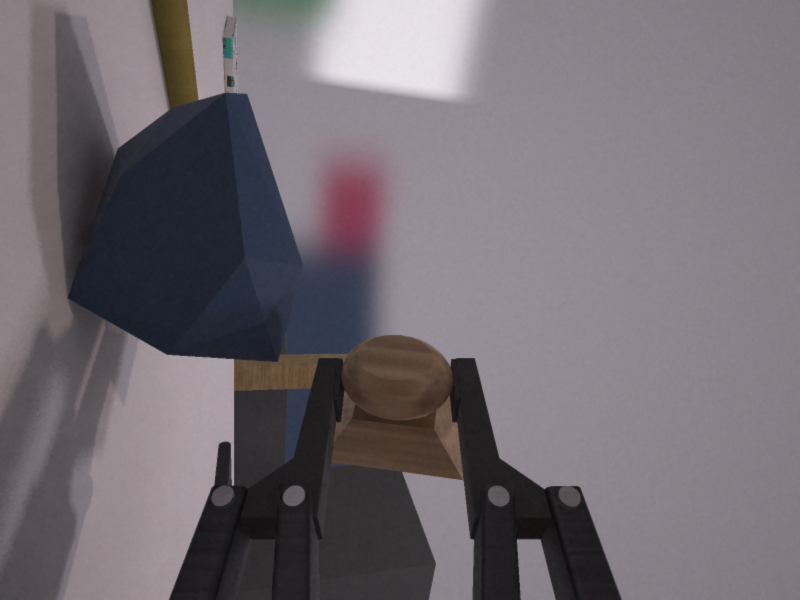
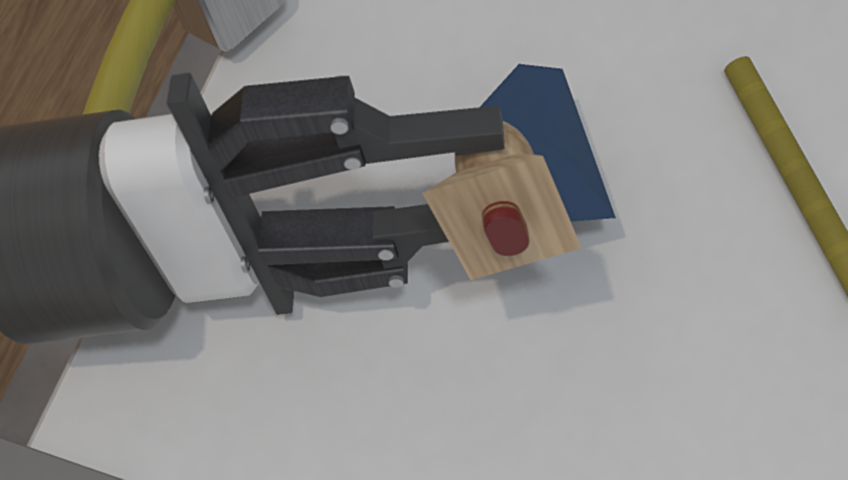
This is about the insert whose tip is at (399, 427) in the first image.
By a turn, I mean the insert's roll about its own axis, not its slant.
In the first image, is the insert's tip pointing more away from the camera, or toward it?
away
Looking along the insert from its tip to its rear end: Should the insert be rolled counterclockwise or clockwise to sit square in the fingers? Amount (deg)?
clockwise, 9.0 deg
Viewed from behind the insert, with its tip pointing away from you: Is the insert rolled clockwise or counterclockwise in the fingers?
clockwise
